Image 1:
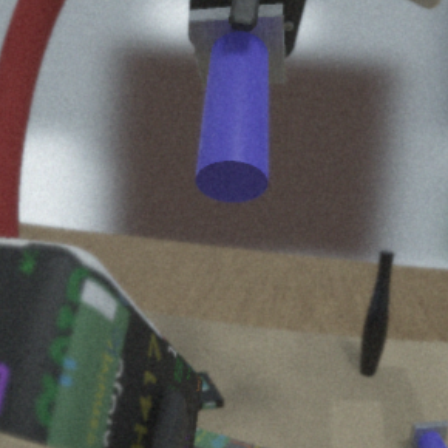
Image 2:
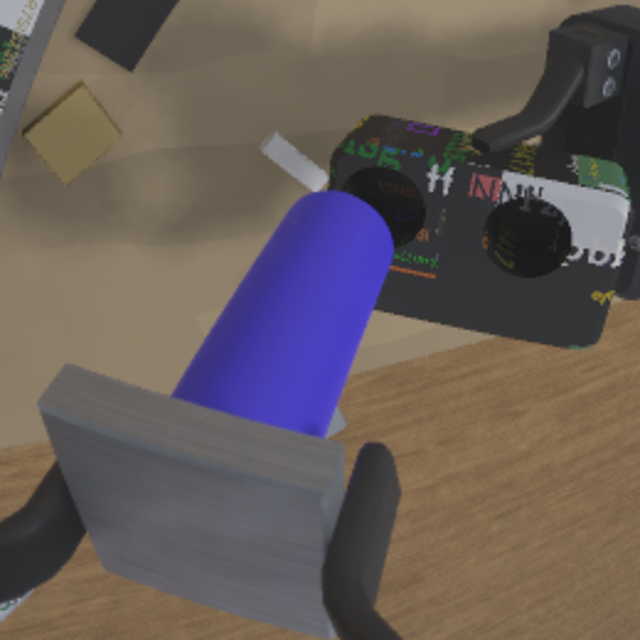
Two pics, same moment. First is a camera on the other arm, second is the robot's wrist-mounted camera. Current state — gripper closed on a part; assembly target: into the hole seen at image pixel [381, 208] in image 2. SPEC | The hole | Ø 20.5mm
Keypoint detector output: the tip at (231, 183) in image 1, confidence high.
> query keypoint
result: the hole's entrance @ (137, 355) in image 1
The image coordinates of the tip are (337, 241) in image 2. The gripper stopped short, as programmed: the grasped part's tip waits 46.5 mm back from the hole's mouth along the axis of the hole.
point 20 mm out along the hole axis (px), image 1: (154, 275)
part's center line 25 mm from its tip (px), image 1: (235, 112)
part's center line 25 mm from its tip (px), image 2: (287, 339)
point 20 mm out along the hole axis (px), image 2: (358, 248)
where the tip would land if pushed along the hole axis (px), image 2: (399, 146)
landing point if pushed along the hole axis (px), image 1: (202, 361)

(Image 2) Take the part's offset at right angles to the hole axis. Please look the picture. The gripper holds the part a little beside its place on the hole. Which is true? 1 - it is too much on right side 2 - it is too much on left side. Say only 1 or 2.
1

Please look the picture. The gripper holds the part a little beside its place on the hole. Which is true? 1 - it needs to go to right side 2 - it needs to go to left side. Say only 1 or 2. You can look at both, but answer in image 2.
2

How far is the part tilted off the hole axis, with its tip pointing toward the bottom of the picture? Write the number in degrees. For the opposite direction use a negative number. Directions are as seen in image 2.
-5

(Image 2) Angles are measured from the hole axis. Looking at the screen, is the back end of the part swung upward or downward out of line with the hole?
downward

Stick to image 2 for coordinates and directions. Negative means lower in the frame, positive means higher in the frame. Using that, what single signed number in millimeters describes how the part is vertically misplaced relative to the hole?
+14.8 mm

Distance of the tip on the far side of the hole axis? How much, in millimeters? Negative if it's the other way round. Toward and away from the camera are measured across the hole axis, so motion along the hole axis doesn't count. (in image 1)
-6.8

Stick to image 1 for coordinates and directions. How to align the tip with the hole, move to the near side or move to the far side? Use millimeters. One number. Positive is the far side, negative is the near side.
6.8

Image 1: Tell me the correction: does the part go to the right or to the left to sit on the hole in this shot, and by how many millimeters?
To the left, 14.2 millimeters

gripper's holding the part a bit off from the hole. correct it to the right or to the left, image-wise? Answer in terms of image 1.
to the left
